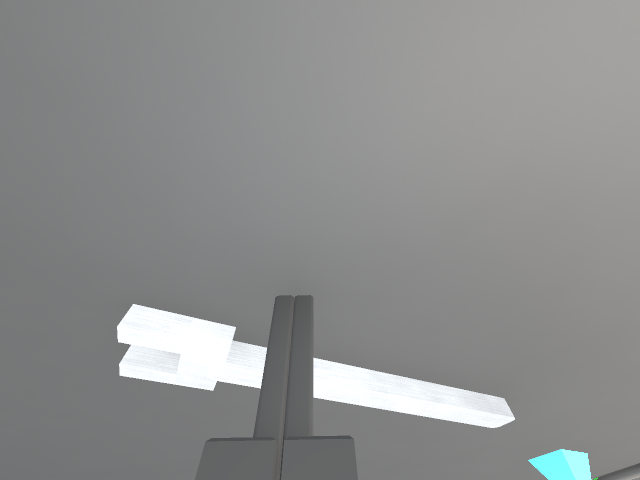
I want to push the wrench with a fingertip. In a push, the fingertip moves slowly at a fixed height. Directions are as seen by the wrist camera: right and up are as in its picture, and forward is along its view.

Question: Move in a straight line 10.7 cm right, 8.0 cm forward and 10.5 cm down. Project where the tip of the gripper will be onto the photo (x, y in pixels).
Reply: (442, 414)

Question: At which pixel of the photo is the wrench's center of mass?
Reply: (333, 381)

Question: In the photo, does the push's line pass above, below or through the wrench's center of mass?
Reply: Above it

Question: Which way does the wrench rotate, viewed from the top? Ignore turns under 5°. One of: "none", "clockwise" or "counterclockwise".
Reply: clockwise

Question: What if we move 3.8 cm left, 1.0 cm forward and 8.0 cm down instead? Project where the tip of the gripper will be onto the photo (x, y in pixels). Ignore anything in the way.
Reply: (221, 458)

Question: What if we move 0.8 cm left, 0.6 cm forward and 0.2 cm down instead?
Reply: (279, 308)
